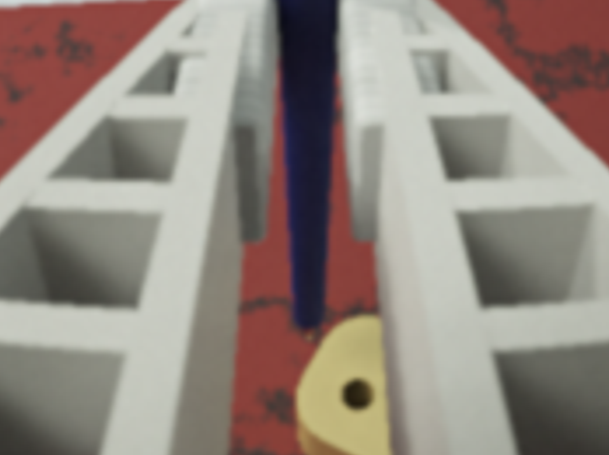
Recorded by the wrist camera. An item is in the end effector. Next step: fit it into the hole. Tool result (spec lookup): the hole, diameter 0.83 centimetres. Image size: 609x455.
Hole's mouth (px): (357, 394)
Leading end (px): (308, 336)
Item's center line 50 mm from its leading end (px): (308, 253)
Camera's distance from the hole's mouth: 20.0 cm
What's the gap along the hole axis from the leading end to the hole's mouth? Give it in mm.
Unclear when looking along the axis: roughly 5 to 26 mm. A side view would help.
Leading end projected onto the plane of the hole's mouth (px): (308, 348)
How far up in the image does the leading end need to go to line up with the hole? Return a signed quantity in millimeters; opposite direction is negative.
-12.0
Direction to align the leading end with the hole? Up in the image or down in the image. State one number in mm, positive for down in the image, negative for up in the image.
12.0
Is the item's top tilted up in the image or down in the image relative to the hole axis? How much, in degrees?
0°
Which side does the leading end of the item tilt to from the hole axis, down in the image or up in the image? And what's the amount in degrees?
0°
